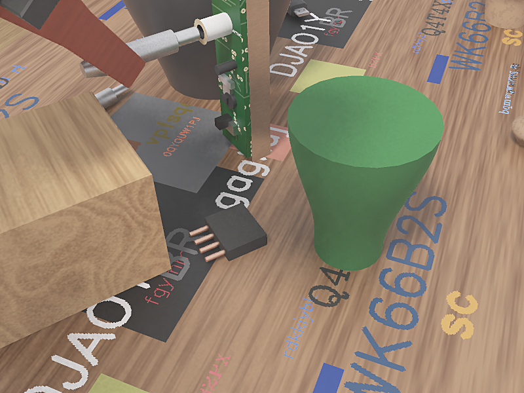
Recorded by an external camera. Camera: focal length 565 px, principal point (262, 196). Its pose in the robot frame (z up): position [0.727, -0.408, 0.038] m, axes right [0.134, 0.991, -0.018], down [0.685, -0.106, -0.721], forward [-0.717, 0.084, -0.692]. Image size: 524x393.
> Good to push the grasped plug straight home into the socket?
Yes. It's lined up and straight, so push it straight in.
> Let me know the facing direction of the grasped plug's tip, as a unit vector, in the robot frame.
[-0.44, 0.90, 0.00]
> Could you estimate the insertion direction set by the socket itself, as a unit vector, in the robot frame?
[-0.44, 0.90, 0.00]
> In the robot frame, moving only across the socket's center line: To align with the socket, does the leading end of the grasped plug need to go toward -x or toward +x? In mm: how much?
-x, 0.1 mm
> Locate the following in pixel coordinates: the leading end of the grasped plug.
(198, 32)
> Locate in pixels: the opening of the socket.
(200, 31)
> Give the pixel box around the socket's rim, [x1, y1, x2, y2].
[197, 24, 204, 39]
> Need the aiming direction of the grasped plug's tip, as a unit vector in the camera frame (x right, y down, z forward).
[0.83, -0.40, 0.39]
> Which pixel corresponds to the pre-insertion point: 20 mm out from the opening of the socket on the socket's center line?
(154, 46)
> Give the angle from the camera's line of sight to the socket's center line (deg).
66°
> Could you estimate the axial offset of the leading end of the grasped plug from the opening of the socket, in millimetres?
1.1 mm
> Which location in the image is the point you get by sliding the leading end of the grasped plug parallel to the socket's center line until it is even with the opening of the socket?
(200, 31)
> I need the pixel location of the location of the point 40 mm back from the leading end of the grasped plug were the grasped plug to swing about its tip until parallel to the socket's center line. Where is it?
(102, 64)
